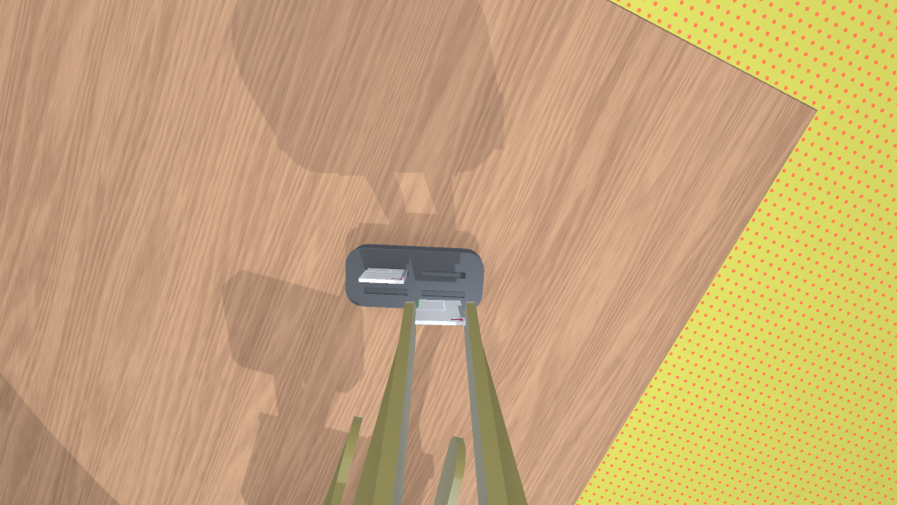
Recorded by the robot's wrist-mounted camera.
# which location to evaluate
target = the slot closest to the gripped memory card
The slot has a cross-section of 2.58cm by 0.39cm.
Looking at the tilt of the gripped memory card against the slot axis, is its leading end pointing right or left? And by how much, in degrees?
1° left
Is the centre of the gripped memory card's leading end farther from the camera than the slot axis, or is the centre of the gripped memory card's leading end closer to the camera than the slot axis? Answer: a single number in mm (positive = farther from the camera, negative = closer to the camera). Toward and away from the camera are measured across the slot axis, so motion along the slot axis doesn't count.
0
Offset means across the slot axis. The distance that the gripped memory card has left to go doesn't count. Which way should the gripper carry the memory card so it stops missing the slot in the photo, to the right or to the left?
It should carry it to the right.
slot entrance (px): (443, 293)
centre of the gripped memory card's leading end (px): (438, 301)
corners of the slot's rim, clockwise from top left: (421, 289), (464, 291), (464, 298), (421, 296)
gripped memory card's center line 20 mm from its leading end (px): (439, 314)
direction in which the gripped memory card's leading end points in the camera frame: [-0.03, -0.16, 0.99]
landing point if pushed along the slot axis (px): (438, 294)
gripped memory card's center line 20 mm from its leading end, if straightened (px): (439, 315)
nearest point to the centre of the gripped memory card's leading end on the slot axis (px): (443, 300)
